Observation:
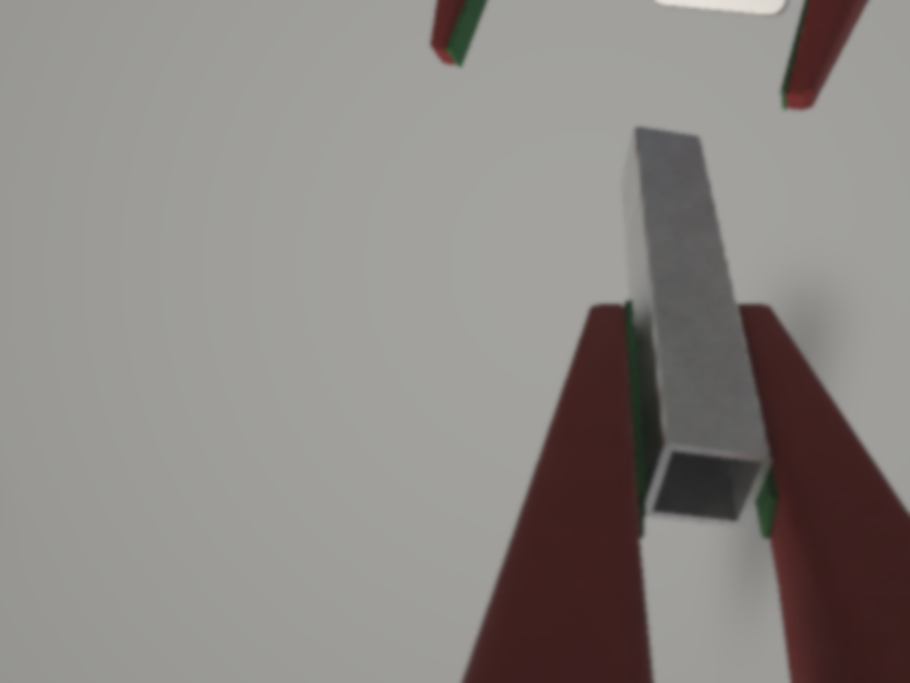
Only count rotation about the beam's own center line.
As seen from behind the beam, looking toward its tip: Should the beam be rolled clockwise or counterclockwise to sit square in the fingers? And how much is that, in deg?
counterclockwise, 10°
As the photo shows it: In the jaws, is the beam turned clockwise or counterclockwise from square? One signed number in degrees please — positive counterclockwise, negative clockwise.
-10
